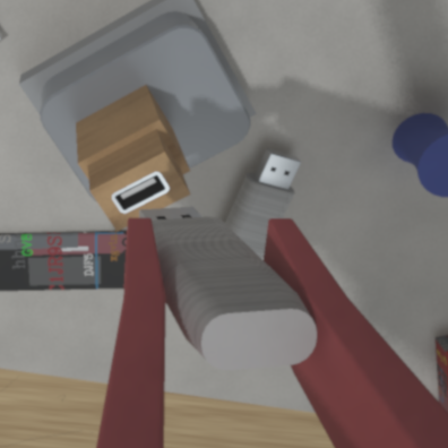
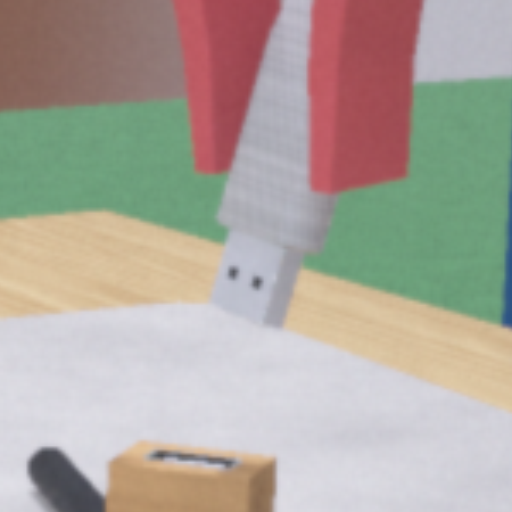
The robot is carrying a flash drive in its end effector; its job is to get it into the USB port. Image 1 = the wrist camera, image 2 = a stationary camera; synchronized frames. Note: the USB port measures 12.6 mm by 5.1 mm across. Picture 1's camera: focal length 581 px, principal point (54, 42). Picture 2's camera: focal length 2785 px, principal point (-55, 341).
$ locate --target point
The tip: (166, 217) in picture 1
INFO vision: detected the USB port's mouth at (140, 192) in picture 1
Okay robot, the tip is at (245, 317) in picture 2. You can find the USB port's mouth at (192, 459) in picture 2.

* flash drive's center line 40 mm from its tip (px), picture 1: (240, 314)
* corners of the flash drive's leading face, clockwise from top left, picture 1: (138, 209), (193, 206), (193, 226), (139, 229)
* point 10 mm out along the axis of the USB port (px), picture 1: (145, 215)
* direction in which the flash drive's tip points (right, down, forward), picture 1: [-0.08, -0.06, 0.99]
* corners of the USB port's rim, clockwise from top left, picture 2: (146, 458), (157, 450), (238, 460), (228, 468)
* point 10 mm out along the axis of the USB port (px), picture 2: (194, 393)
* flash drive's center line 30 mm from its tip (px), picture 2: (302, 119)
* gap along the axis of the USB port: 21.1 mm
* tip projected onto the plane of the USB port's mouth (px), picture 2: (240, 456)
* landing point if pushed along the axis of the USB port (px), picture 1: (151, 168)
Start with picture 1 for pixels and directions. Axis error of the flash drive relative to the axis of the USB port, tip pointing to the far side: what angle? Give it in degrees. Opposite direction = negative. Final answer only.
12.1
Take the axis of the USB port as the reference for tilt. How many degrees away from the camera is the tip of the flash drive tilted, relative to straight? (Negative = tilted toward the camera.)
12.1°
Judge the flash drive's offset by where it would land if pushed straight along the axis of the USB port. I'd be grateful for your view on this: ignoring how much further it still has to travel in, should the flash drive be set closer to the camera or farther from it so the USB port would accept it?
farther
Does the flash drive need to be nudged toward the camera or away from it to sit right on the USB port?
Away from it
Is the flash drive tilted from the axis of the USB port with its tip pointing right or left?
left
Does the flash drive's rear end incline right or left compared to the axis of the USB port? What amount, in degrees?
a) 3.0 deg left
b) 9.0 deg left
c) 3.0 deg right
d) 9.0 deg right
d
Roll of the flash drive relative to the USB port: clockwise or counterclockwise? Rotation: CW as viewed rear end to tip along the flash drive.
clockwise
